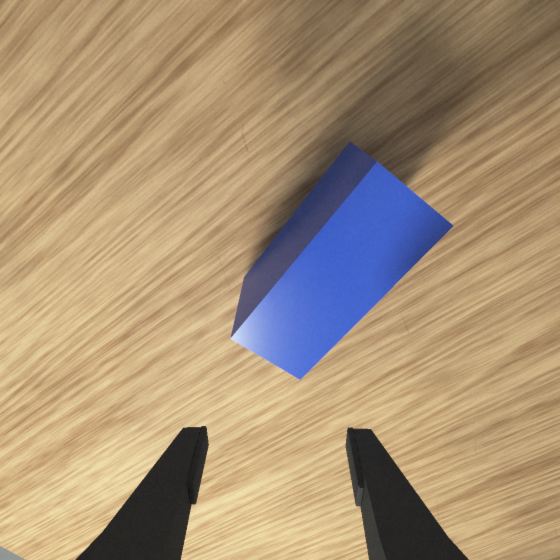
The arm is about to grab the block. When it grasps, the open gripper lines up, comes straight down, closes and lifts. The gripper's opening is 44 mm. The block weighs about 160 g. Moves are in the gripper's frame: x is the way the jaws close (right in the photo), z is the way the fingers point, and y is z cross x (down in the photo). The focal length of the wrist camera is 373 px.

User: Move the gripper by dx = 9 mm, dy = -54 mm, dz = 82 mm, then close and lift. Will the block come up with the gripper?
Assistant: No

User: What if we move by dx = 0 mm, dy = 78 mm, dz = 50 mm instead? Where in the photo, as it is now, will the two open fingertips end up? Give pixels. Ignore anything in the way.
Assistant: [238, 461] and [320, 462]
